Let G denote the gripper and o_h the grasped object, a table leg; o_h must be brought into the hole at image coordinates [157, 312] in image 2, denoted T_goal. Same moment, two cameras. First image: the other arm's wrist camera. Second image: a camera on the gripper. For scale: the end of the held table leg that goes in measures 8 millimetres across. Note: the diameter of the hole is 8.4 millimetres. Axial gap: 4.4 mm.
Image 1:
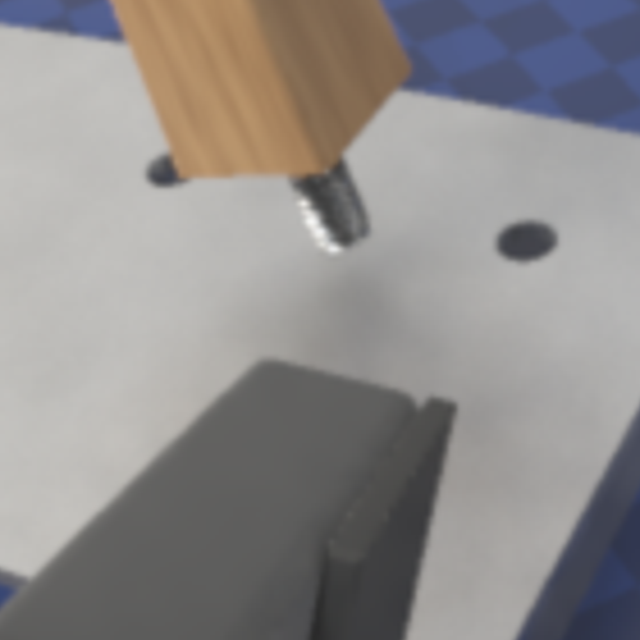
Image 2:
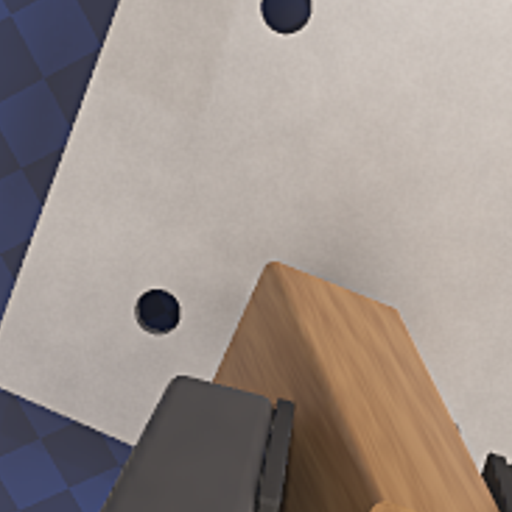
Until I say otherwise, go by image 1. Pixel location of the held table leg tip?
[345, 236]
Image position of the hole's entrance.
[526, 241]
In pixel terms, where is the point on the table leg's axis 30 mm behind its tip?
[262, 43]
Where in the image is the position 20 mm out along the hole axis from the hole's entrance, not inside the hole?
[512, 121]
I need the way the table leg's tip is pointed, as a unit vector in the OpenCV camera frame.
[0.26, 0.70, 0.67]
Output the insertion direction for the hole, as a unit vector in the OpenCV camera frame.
[0.05, 0.63, 0.77]
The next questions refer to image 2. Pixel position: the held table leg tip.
[287, 312]
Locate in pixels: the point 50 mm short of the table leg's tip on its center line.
[344, 438]
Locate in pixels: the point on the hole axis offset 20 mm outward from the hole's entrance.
[138, 338]
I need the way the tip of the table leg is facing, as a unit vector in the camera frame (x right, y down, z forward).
[-0.14, -0.46, 0.88]
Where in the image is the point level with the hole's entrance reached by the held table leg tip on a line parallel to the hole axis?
[288, 307]
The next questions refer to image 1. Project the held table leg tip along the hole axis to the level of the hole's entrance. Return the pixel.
[350, 261]
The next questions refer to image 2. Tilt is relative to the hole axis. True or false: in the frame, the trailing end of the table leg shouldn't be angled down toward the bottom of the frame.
True
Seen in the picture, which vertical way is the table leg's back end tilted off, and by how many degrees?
Down, 7°
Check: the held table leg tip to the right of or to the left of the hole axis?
right
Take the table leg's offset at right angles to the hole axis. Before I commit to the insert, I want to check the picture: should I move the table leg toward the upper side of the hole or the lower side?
Move it toward the lower side in the picture.
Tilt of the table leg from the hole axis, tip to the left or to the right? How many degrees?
left, 12°
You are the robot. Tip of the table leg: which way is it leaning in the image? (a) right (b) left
b
